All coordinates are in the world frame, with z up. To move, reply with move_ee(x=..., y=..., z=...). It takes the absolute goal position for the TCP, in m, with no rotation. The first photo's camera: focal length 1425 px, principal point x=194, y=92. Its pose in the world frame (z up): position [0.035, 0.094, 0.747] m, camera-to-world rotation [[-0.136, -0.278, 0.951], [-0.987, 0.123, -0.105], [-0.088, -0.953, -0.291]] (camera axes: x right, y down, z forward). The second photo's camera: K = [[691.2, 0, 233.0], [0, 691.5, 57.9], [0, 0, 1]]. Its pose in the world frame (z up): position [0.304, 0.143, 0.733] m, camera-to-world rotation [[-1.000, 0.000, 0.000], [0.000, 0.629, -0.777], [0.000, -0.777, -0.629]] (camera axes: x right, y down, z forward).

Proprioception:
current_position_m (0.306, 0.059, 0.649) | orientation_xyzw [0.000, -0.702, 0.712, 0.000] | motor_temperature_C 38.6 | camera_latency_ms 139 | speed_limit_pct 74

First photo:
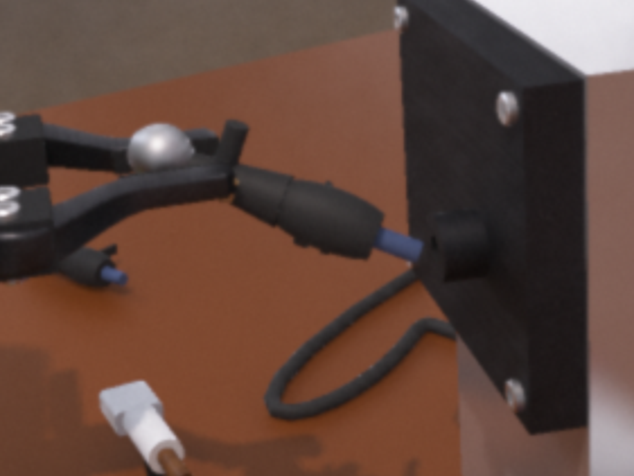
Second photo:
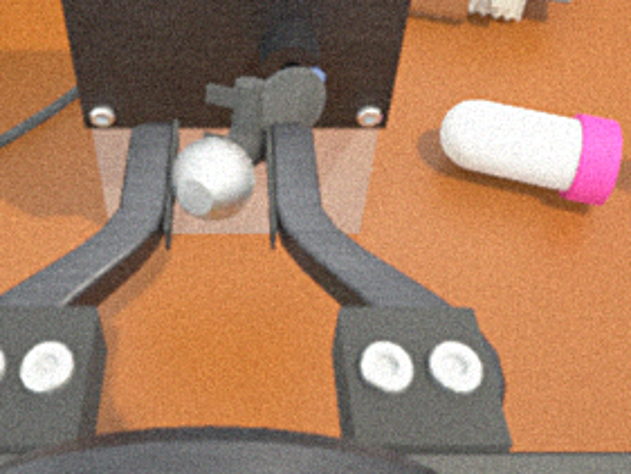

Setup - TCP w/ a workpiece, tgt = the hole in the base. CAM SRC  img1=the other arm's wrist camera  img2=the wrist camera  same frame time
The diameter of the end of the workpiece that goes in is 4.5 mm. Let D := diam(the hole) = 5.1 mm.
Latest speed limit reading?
74%
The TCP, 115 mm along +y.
move_ee(x=0.306, y=0.174, z=0.649)
